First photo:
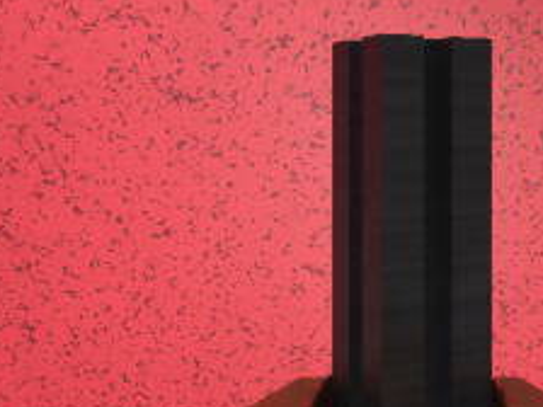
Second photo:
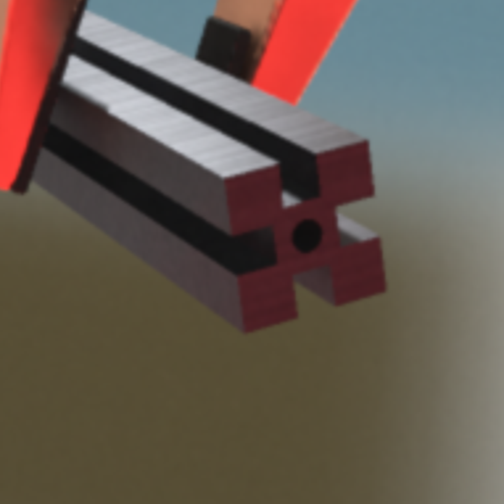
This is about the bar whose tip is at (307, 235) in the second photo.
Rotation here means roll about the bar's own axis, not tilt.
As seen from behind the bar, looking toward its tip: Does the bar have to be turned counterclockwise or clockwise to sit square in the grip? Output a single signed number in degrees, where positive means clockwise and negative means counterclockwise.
-27
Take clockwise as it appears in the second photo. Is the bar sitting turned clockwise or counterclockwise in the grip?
Counterclockwise
